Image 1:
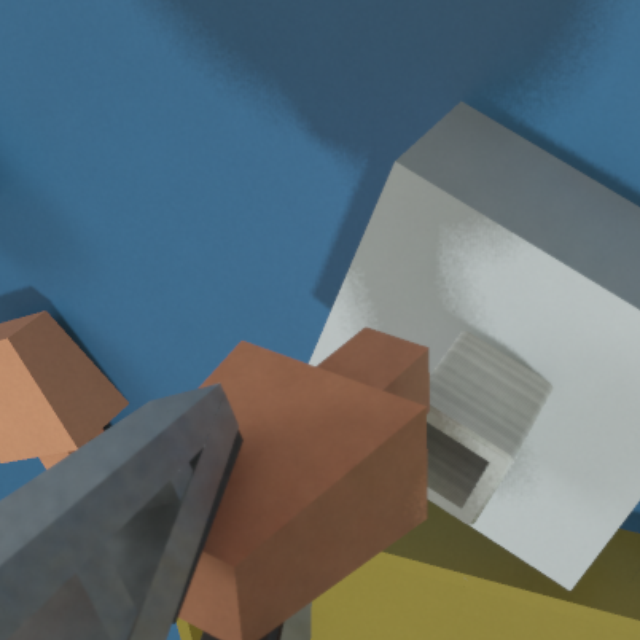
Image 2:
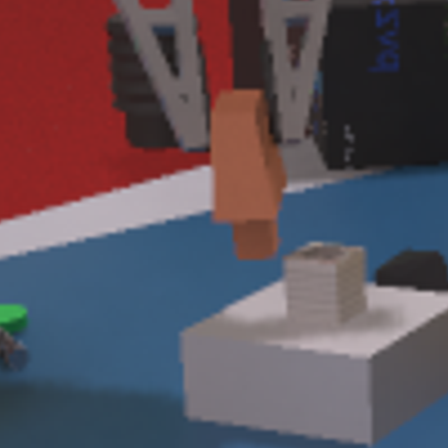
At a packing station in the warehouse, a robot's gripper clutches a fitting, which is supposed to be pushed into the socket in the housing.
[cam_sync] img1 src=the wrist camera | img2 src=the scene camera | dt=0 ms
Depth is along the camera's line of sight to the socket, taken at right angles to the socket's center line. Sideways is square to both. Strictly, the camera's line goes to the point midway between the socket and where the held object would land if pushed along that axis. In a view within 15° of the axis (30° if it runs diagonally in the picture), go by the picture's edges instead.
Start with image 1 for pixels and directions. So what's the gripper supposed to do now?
Swing the fitting's tail end 7.7° to the right, pivoting on its tip. Twist it 24.0° clockwise, as seen from its tail end. Shift the fitting 9 mm to the right and 9 mm further from the camera. Then slide it straight in.

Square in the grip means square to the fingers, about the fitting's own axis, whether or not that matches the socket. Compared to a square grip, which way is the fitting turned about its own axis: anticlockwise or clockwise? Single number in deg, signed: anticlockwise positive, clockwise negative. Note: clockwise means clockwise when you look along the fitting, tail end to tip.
-16.1
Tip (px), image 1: [399, 368]
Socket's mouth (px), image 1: [442, 464]
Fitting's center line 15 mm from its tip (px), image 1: [304, 452]
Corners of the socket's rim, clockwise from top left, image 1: [422, 419], [490, 462], [461, 509], [397, 467]
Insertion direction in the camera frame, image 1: [0.36, -0.41, 0.84]
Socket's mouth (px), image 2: [323, 252]
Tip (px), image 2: [258, 252]
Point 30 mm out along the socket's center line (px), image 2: [315, 104]
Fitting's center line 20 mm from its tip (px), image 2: [244, 157]
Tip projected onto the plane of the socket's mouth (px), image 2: [258, 258]
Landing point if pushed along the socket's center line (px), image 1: [404, 360]

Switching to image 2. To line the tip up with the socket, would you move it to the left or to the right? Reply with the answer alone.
Right

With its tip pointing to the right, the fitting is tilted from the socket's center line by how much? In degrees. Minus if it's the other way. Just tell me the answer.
+4.1

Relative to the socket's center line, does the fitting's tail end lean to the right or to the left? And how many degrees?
4.1° left
